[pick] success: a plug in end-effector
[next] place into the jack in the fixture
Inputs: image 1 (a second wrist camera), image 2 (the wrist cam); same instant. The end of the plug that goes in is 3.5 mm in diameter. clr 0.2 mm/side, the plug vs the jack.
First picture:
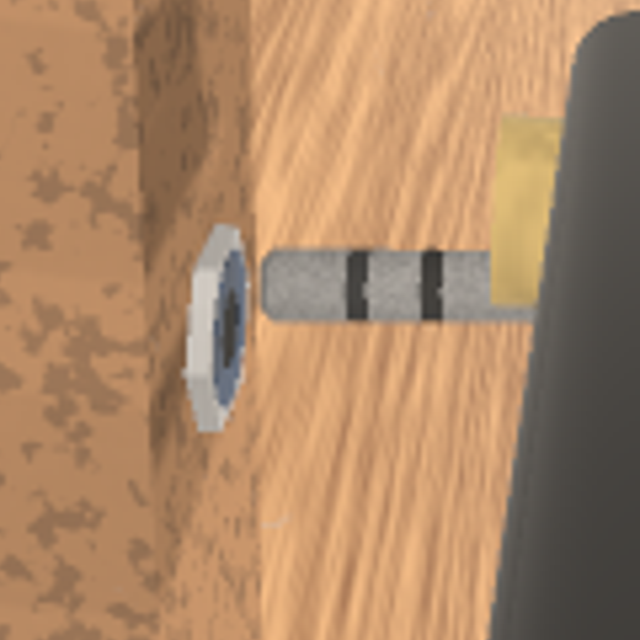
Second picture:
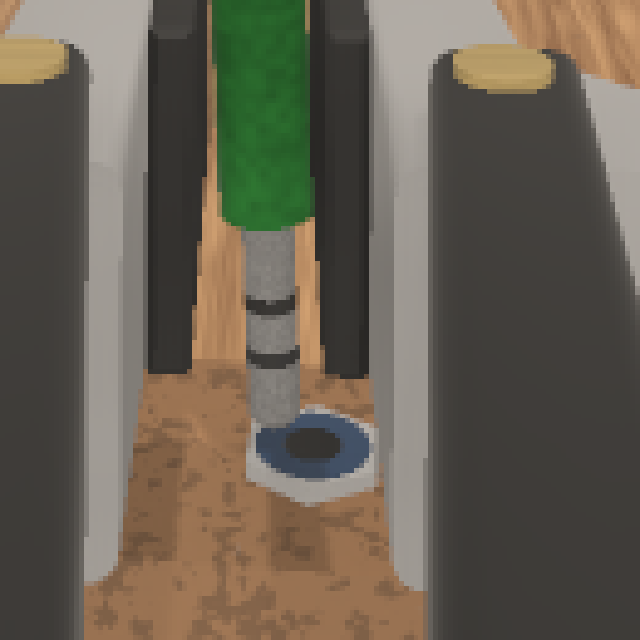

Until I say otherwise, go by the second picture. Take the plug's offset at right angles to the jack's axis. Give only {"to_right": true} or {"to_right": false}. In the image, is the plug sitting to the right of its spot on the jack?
{"to_right": false}

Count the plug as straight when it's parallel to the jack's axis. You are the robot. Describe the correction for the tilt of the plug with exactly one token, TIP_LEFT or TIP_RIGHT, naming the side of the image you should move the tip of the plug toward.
TIP_LEFT
